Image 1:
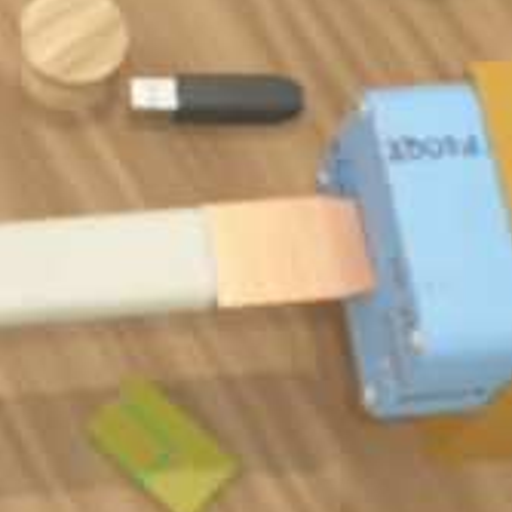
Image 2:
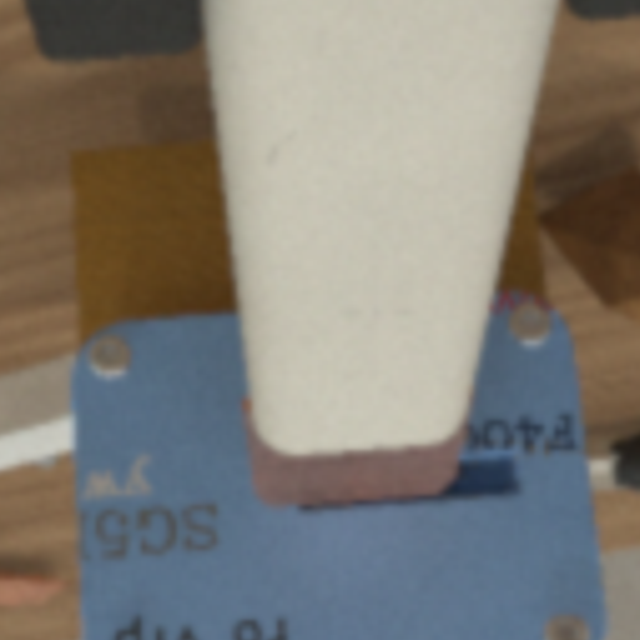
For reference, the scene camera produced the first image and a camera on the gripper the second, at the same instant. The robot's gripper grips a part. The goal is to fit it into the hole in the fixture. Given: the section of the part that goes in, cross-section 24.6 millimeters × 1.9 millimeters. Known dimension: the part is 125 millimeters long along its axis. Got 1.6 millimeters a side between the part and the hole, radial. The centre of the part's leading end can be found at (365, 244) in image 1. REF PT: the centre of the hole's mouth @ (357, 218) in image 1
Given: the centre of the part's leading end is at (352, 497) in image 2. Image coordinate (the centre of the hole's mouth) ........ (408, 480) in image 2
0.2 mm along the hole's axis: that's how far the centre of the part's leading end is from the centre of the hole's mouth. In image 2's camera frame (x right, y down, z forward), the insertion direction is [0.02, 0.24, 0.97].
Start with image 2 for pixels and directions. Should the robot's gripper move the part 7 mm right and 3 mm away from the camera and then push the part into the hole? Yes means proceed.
Yes. It's already straight, so go ahead.
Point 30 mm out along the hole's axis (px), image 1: (231, 228)
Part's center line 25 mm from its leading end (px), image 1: (258, 253)
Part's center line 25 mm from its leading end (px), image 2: (356, 432)
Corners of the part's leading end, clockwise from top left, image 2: (269, 500), (435, 487), (436, 494), (270, 507)
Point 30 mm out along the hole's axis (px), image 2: (420, 397)
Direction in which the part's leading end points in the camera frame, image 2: [0.02, 0.24, 0.97]
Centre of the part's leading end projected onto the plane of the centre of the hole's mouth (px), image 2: (352, 497)
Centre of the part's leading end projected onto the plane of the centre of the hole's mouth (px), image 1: (365, 244)

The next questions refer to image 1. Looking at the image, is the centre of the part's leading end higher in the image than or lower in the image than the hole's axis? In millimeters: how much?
6 mm lower

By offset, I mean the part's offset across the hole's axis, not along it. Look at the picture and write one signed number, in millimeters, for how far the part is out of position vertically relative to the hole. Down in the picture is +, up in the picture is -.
+6 mm
